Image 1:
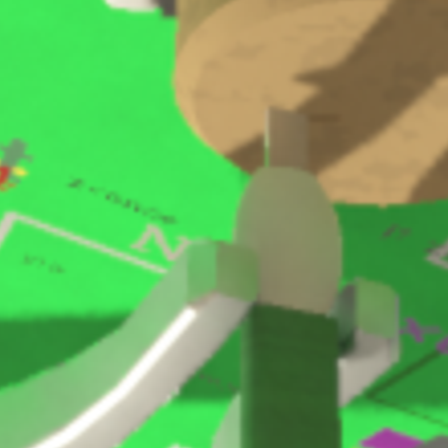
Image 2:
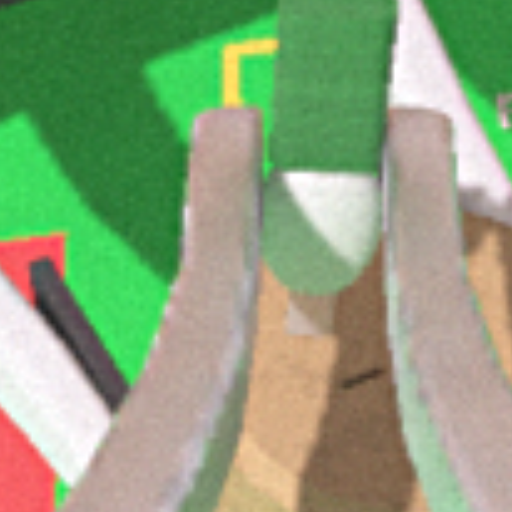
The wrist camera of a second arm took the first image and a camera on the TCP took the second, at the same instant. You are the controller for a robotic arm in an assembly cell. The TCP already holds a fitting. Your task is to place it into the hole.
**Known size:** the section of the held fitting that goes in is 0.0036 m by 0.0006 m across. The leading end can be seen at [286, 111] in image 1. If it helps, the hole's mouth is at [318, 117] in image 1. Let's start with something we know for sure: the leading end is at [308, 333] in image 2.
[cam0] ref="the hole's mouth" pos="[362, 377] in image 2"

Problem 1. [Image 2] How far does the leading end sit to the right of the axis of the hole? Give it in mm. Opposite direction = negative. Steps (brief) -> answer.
Leading end at [308, 333], hole at [362, 377]
Gap along the axis ≈ 2.2 mm
Pushed straight in, it lands at [307, 350]
Its miss has a component of 57.0 px left
Scale that way ≈ 12.4 px/mm
Offset = 57.0 / 12.4 = 4.6 mm
So: -4.6
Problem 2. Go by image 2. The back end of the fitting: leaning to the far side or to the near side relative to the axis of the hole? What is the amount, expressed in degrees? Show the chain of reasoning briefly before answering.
Leading end at [308, 333]
30 mm back along its center line: [335, 44]
If it were straight, that would be at [320, 48]
The difference has a component of 4.4 px to the far side
At about 9.25 px/mm, that's 4.4 / 9.25 = 0.5 mm
Its back end leans asin(0.5 / 30) = 1° that way, so its leading end points to the near side
So: 1 deg to the far side
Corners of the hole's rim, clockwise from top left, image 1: [297, 115], [340, 115], [340, 120], [297, 120]
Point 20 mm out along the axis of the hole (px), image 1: [315, 322]
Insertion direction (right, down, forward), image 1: [0.00, -0.93, 0.37]
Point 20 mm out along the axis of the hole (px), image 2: [376, 203]
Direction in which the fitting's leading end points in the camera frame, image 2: [-0.07, 0.74, 0.67]
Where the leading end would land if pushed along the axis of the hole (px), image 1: [286, 89]
